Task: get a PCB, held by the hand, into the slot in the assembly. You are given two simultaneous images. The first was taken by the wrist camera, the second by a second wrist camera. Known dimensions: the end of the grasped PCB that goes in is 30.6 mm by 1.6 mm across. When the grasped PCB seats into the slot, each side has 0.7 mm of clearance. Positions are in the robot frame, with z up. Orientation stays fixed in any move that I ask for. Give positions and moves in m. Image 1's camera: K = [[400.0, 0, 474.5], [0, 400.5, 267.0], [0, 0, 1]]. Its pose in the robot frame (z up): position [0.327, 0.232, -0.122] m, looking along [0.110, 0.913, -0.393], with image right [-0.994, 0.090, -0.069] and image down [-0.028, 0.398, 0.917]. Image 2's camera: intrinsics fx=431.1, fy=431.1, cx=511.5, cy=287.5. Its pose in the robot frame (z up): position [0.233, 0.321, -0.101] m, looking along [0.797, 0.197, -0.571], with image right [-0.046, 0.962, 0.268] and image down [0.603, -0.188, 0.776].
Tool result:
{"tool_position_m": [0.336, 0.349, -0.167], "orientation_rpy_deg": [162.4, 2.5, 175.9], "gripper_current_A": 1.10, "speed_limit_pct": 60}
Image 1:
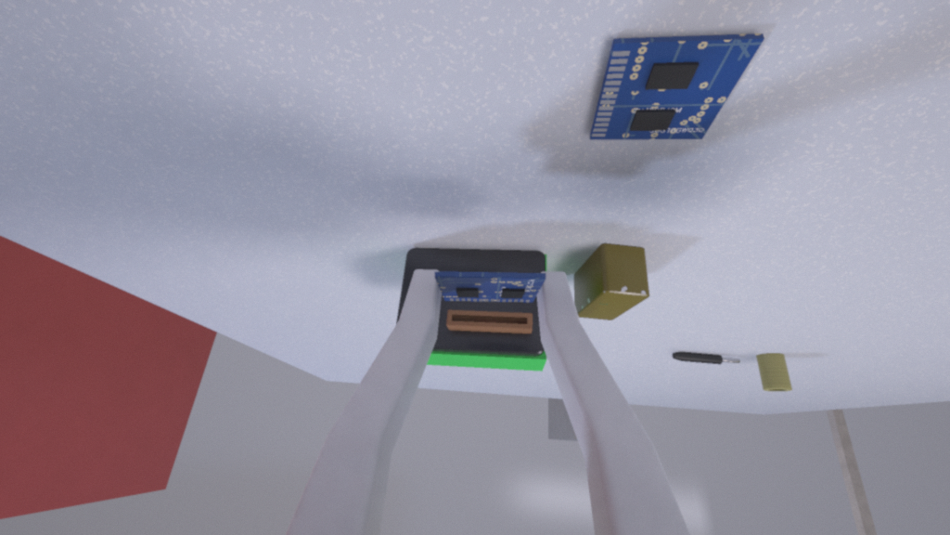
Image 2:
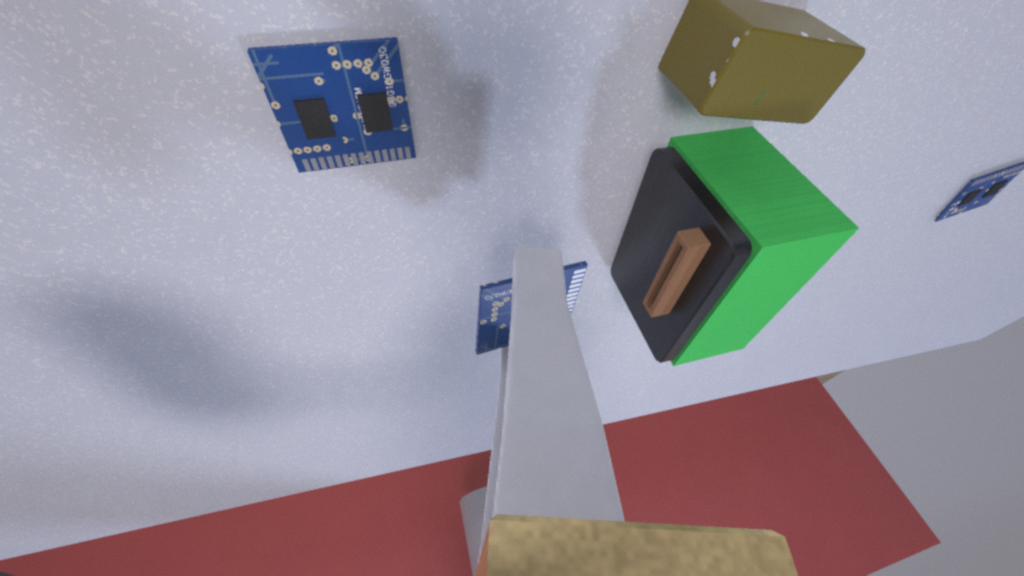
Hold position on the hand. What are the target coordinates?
[0.336, 0.349, -0.167]

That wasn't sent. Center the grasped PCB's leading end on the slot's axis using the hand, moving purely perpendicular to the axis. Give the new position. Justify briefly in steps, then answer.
Now at [0.336, 0.349, -0.167]
Move by [0.002, 0.000, -0.002]
x: 0.336 + 0.002 = 0.338
y: 0.349 + 0.000 = 0.349
z: -0.167 - 0.002 = -0.169
Answer: [0.338, 0.349, -0.169]
